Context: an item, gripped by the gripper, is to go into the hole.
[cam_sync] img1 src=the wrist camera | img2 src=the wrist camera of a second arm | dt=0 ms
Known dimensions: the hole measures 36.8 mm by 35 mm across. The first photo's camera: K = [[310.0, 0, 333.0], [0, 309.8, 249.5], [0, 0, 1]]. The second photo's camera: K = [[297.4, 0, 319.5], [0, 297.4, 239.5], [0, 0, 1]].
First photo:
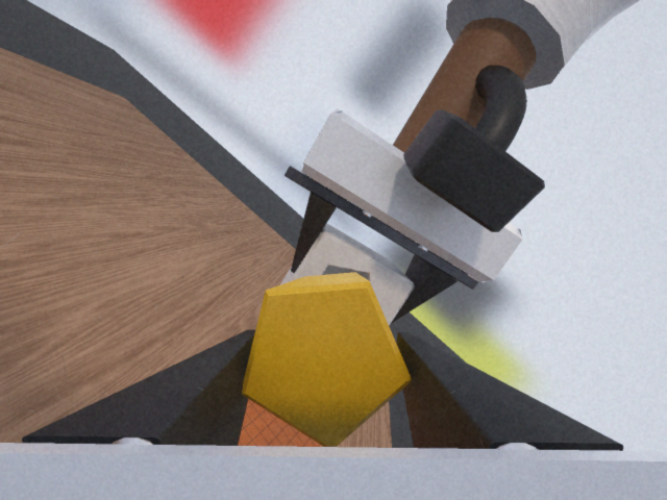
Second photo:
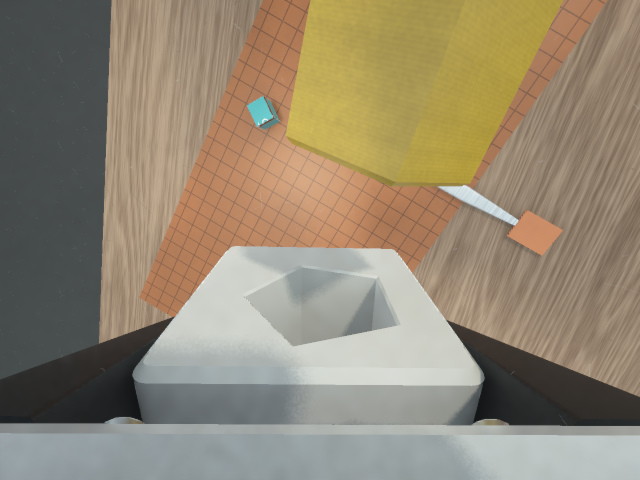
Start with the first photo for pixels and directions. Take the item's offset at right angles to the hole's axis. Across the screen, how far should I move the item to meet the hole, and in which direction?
5.6 mm to the right

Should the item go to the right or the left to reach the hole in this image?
The right

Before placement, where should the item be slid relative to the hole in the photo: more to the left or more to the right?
It should be slid more to the right.

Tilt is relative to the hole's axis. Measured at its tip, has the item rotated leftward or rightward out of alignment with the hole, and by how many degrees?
Rightward, 2°

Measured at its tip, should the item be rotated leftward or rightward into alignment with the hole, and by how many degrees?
Leftward, 2°

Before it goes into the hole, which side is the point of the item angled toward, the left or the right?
It's angled toward the right.

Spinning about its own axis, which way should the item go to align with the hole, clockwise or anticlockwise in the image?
It should go clockwise.

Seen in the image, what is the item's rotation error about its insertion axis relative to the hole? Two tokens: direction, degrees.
anticlockwise 18

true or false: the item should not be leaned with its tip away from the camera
true

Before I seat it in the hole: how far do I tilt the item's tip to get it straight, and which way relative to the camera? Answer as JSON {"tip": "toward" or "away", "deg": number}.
{"tip": "toward", "deg": 16}

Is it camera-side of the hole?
Yes.
